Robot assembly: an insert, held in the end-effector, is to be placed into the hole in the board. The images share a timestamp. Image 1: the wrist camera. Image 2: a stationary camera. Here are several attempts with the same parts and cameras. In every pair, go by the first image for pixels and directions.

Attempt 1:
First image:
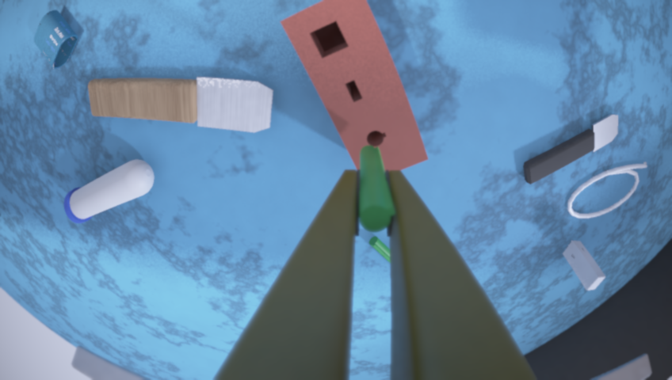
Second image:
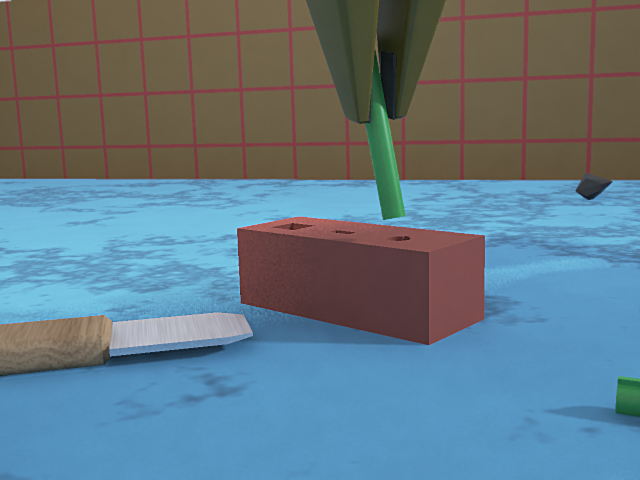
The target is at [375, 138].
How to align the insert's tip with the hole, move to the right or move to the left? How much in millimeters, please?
Right, 4.5 mm
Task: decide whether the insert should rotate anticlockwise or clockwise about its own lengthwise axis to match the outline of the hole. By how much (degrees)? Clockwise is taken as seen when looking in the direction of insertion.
Clockwise, 5°
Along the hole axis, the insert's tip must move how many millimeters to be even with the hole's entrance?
7.5 mm

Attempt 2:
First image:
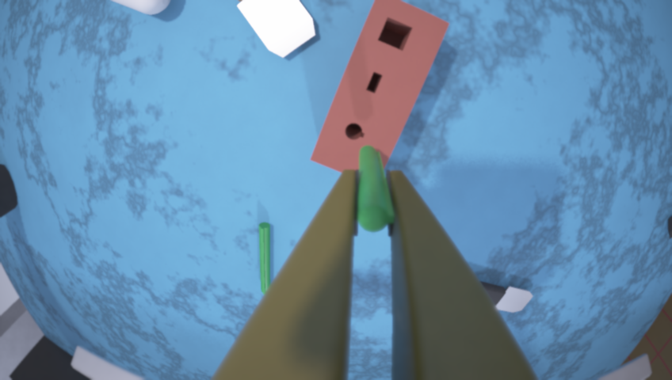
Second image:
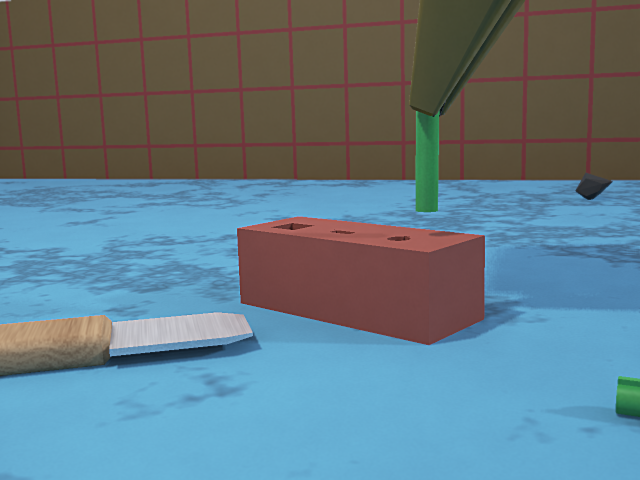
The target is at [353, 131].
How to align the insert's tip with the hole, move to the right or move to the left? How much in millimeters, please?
Left, 6.5 mm
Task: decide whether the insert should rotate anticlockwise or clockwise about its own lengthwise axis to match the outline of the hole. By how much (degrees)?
Clockwise, 22°
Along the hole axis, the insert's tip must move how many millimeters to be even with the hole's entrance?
8.3 mm

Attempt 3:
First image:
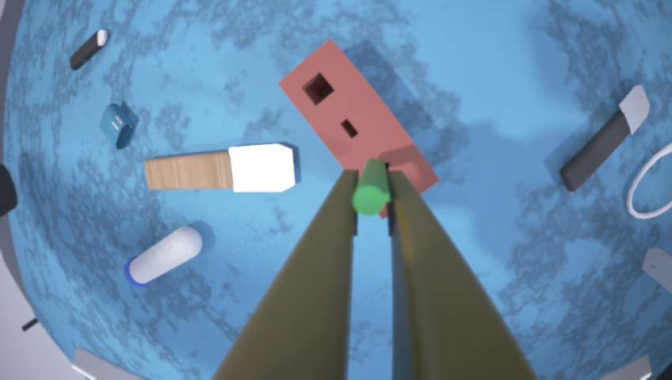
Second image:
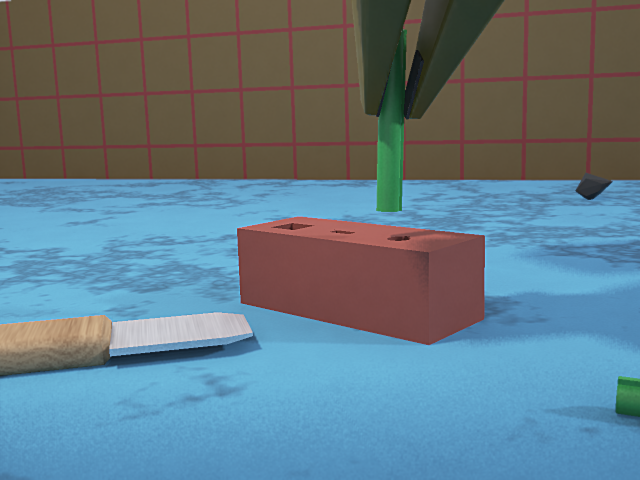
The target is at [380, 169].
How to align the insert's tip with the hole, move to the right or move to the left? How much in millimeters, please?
Right, 2.8 mm
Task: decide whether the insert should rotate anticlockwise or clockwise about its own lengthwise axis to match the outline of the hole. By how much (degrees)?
Anticlockwise, 24°
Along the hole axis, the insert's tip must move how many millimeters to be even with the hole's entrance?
8.8 mm
